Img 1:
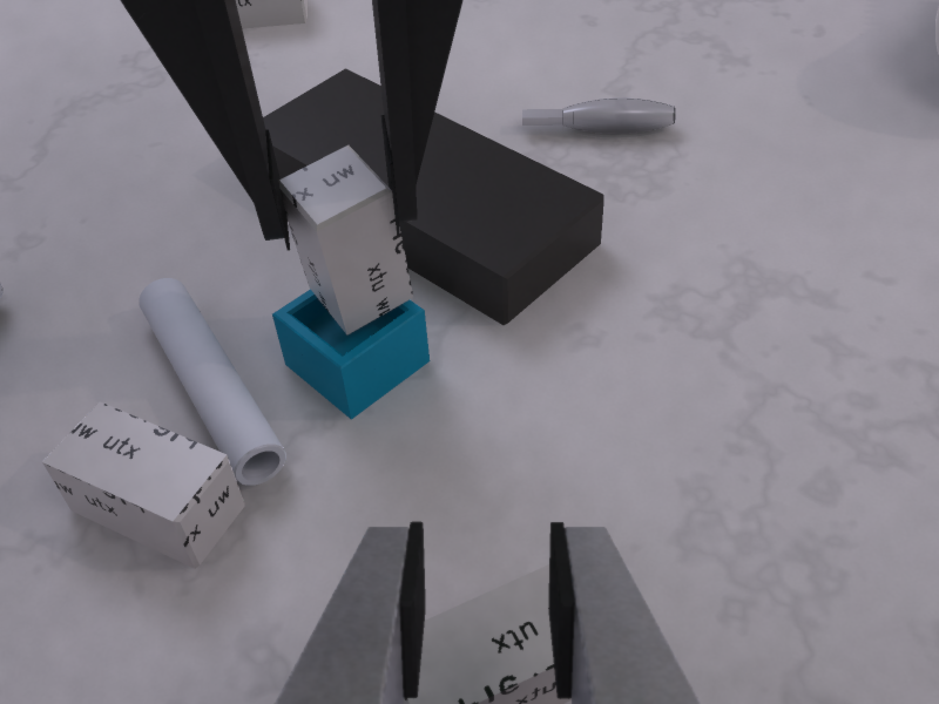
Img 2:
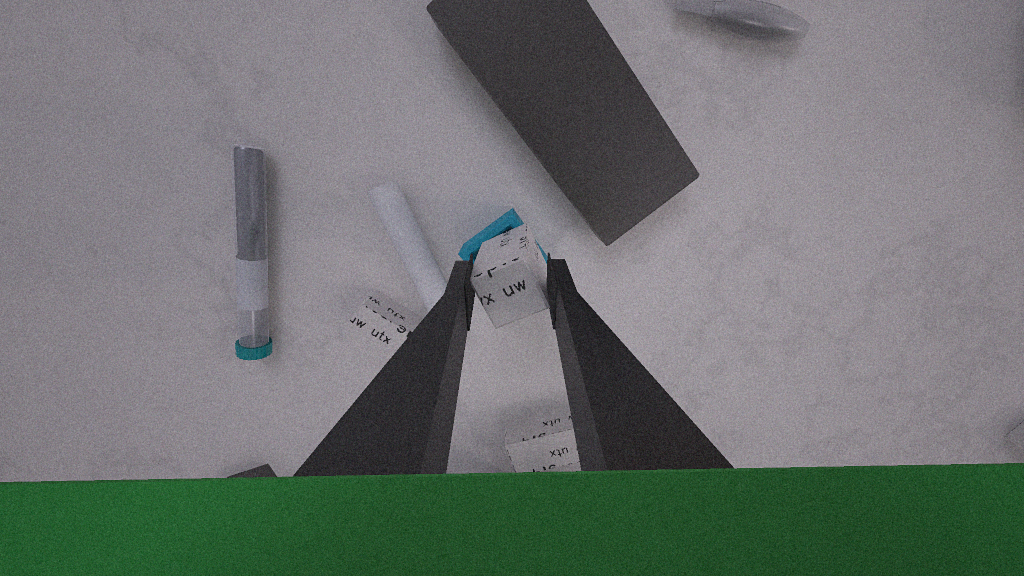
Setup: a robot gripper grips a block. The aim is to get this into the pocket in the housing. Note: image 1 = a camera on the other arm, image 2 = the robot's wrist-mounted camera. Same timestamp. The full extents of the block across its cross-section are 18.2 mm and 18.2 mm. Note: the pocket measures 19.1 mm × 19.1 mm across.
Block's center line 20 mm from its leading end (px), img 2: (512, 273)
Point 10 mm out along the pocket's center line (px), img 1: (342, 280)
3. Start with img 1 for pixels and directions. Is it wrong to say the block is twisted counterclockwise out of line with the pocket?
Yes
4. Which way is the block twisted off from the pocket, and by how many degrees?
Clockwise, 11°
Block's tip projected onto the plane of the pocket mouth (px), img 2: (515, 252)
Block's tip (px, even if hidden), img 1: (361, 294)
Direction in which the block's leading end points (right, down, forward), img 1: [0.08, 0.59, 0.80]
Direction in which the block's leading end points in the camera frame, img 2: [0.06, -0.41, 0.91]
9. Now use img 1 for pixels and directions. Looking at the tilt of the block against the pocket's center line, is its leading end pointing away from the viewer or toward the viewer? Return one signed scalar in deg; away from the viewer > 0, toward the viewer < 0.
+6
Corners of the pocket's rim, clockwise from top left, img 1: (291, 312), (352, 272), (404, 309), (342, 352)
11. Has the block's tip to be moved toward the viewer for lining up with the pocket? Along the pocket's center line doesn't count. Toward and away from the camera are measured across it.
Yes
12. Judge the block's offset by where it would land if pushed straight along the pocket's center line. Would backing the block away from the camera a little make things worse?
Yes
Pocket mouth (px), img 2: (505, 261)
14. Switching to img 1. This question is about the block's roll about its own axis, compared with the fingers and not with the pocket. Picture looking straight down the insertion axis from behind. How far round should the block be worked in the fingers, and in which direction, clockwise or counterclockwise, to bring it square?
25° clockwise
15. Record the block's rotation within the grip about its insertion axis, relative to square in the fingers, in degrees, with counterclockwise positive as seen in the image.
+25°
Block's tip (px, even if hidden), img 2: (515, 253)
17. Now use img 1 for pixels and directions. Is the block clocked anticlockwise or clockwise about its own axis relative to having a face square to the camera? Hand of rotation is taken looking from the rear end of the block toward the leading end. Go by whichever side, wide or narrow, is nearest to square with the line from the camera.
Anticlockwise
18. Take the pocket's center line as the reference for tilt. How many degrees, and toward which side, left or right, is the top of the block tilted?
3 degrees, left
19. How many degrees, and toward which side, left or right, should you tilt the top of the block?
3 degrees, right
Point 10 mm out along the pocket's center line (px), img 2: (504, 268)
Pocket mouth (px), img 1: (347, 310)
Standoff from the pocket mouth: 1.4 mm
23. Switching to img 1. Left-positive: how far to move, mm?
3.9 mm
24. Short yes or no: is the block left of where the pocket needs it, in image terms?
No
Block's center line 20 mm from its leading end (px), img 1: (346, 237)
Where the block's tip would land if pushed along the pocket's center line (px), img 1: (362, 298)
